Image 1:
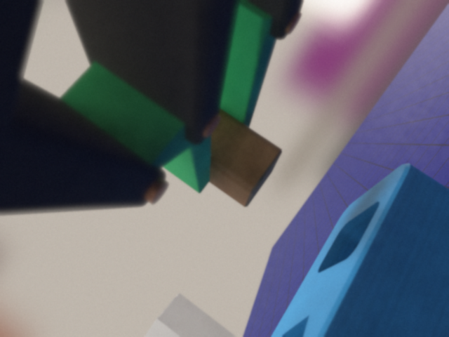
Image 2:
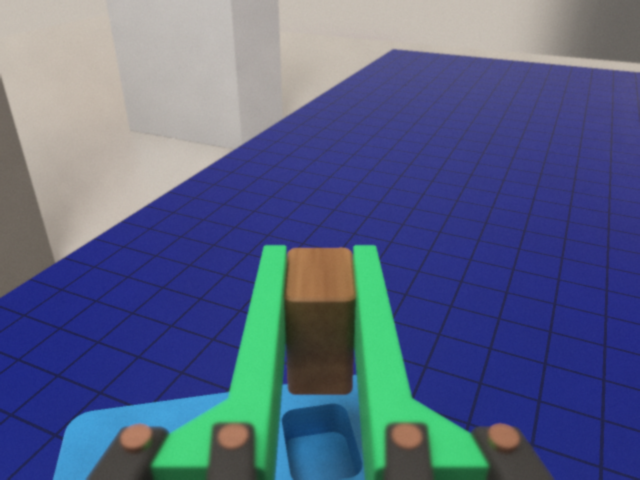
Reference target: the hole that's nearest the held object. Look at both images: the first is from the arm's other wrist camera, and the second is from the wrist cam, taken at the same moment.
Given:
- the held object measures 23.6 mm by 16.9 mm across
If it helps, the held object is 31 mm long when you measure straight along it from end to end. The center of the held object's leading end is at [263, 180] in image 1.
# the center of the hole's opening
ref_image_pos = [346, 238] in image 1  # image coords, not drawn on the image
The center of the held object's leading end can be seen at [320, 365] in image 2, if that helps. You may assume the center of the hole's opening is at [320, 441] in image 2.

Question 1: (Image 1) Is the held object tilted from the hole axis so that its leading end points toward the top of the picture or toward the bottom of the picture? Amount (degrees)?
Up, 0.4 degrees

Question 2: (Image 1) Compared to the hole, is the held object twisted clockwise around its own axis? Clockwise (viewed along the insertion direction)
Yes
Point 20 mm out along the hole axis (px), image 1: [292, 200]
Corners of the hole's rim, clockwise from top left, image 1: [342, 225], [383, 197], [352, 256], [314, 275]
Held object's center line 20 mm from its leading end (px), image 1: [212, 145]
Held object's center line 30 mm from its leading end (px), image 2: [319, 273]
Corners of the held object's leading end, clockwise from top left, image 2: [293, 338], [346, 338], [350, 395], [289, 395]
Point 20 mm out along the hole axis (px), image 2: [320, 393]
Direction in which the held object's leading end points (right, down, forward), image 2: [0.00, 0.87, 0.50]
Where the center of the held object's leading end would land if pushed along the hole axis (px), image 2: [320, 441]
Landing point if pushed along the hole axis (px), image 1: [346, 238]

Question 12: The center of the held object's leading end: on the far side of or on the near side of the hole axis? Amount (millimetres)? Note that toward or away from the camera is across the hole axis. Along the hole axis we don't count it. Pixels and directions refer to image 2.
0.0 mm
